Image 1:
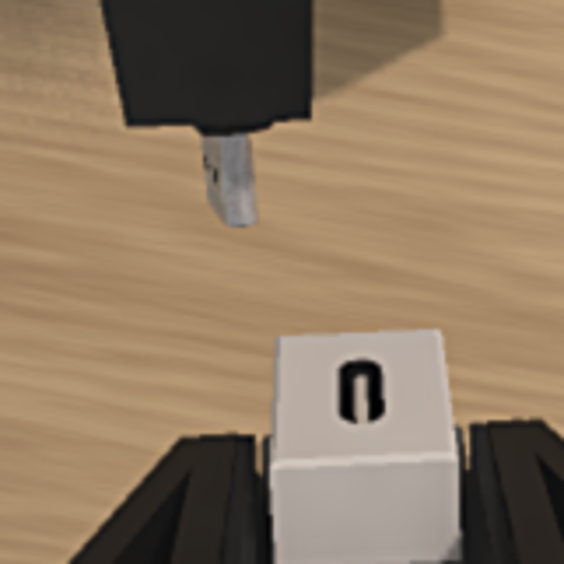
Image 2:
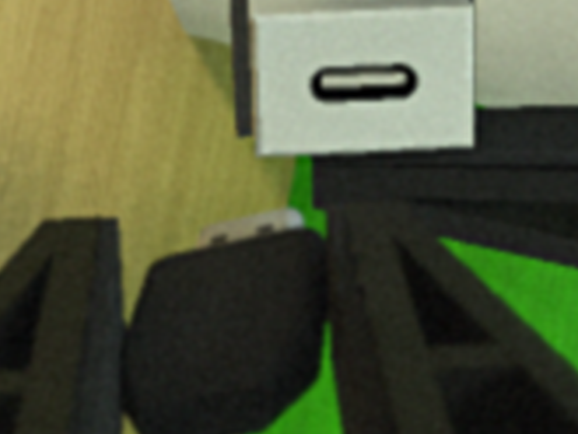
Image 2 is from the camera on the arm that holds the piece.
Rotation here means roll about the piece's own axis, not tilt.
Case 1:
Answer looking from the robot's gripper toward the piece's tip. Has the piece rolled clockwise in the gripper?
No

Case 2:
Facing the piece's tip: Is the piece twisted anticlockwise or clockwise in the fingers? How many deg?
Clockwise, 14°

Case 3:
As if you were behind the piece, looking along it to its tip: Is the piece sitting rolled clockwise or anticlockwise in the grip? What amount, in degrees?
Anticlockwise, 14°

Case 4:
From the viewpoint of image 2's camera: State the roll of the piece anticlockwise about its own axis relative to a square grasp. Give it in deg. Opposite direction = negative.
14
